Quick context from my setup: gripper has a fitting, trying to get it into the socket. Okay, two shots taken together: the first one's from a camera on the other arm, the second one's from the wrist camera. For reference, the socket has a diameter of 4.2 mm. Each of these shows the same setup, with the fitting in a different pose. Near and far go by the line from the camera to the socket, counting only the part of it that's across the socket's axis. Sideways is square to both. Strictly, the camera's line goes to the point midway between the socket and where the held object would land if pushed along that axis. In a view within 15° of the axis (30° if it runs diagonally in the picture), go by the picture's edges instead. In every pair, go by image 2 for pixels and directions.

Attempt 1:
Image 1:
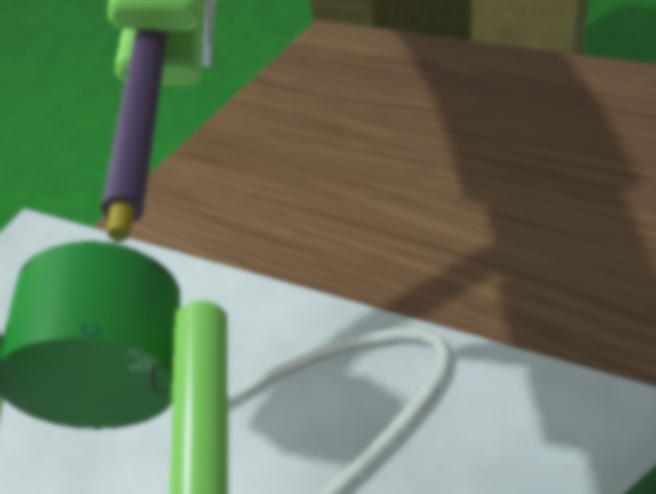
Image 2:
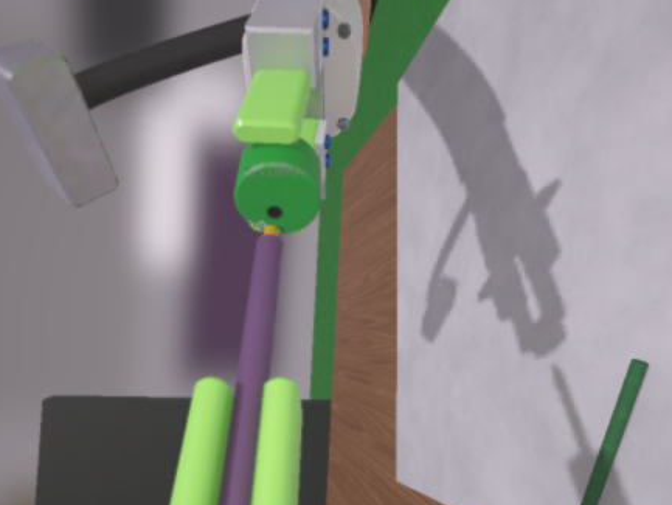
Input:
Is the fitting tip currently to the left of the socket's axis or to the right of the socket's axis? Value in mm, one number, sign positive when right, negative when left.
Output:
-0.4
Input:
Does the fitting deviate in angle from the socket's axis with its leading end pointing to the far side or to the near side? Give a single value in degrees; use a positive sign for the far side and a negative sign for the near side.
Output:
-2
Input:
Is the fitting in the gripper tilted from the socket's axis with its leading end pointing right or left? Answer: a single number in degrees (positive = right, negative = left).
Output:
1
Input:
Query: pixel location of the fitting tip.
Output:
[271, 230]
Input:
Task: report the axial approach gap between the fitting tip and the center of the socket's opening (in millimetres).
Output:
9.6

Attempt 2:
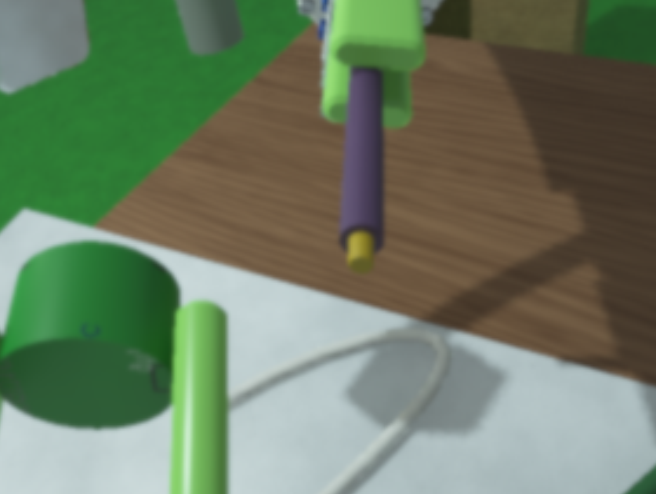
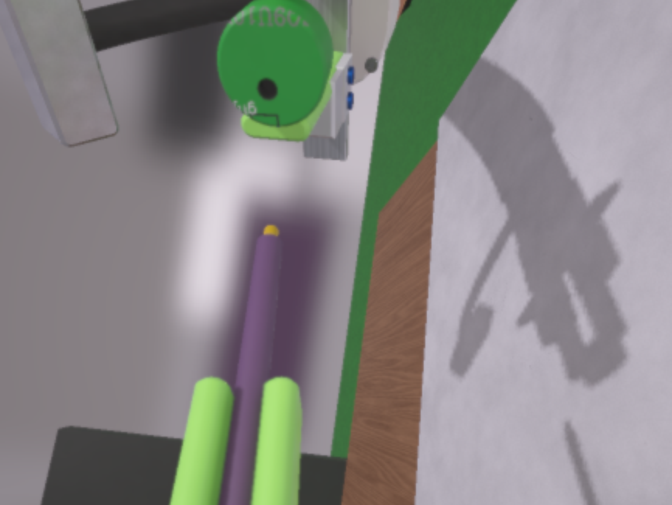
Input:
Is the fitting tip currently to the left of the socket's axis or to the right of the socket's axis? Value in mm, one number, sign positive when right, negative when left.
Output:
13.6
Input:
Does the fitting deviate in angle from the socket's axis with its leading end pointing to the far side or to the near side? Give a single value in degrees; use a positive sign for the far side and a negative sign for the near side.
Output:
-7
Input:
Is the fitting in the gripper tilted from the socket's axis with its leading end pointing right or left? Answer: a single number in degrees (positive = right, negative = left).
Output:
-8
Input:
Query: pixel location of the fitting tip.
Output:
[271, 230]
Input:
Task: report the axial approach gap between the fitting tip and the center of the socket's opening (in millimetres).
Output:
2.2
